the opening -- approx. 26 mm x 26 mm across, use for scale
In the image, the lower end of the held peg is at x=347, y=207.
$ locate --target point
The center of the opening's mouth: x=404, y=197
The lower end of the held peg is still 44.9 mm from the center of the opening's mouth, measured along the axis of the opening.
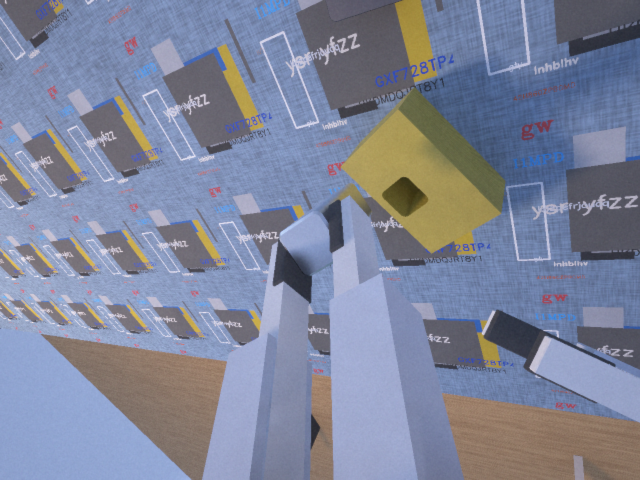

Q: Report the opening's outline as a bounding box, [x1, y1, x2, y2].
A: [379, 174, 430, 218]

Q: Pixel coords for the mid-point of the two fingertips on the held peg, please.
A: x=320, y=231

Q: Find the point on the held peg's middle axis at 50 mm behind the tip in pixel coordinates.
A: x=326, y=229

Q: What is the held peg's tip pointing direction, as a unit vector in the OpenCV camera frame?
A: [0.28, -0.30, 0.91]

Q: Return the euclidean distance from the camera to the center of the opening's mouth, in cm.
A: 28.1 cm

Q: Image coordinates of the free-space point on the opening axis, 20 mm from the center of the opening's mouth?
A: x=397, y=212

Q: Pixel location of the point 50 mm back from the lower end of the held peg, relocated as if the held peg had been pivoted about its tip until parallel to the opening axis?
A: x=314, y=257

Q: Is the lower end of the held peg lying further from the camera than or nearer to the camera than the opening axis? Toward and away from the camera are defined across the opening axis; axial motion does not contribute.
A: nearer

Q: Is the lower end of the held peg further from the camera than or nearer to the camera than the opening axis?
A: nearer

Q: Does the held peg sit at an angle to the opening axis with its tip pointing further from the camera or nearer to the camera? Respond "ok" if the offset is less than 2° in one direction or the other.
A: further

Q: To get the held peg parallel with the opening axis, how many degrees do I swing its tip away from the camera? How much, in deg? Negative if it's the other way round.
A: -22

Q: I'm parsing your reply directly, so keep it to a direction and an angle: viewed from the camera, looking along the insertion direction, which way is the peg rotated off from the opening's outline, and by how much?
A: clockwise 10°

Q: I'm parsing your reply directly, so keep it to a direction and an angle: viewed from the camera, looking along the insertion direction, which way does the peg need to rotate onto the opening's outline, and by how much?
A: counterclockwise 10°
